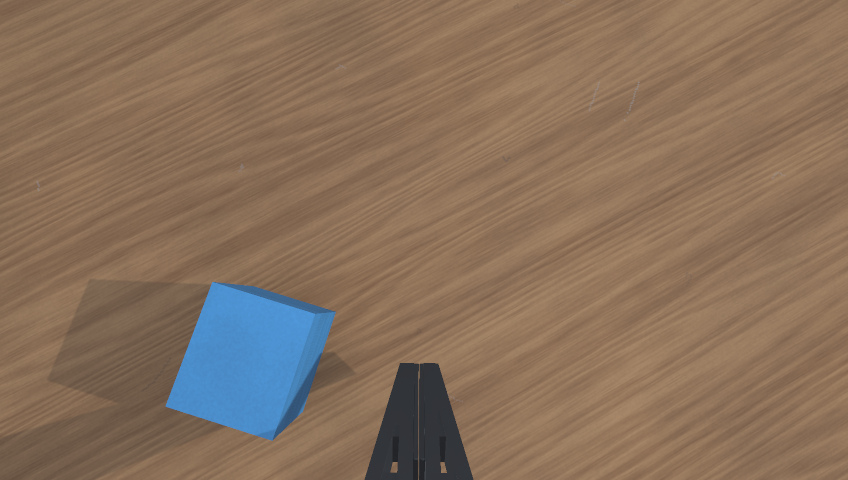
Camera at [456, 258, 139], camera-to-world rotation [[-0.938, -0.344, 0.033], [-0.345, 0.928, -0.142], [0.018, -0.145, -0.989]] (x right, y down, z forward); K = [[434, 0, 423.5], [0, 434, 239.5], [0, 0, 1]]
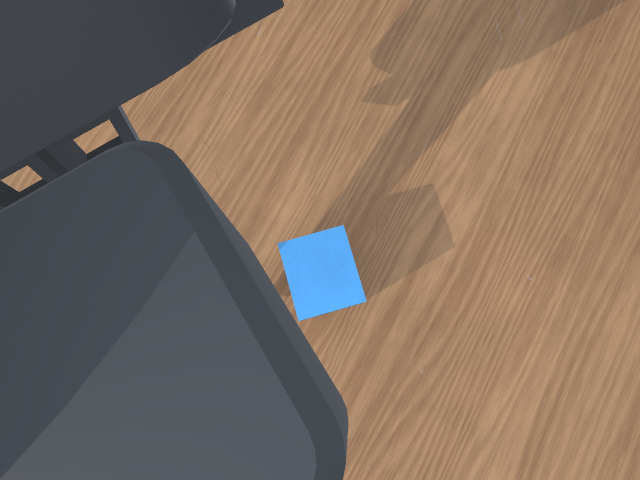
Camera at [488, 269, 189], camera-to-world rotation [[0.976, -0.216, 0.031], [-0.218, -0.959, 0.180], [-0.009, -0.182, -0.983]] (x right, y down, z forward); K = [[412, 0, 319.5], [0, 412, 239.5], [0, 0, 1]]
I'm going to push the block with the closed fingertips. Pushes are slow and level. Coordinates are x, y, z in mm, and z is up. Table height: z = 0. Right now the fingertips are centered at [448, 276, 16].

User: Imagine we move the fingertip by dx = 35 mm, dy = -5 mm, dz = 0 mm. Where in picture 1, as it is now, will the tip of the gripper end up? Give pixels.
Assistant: [306, 313]

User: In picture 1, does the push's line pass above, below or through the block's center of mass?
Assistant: Above it

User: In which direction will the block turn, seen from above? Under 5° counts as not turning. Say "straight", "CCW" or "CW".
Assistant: CCW

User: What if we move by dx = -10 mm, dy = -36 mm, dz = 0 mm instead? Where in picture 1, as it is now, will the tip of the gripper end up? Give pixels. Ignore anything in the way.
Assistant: [495, 264]

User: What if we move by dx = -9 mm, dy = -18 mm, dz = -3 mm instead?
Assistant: [469, 323]

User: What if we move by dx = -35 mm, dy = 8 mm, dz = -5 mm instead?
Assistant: [523, 443]

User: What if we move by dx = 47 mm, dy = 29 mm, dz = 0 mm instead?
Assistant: [216, 417]
